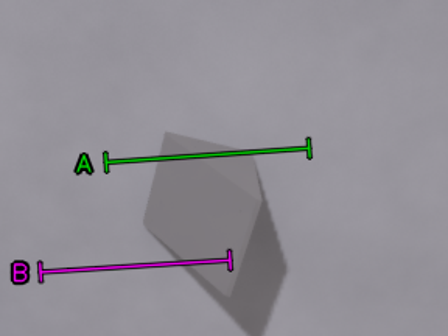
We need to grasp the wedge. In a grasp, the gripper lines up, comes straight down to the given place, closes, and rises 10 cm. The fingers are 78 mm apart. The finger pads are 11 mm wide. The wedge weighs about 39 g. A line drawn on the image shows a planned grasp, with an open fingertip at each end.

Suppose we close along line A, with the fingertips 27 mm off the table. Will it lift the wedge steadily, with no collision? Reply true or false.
false
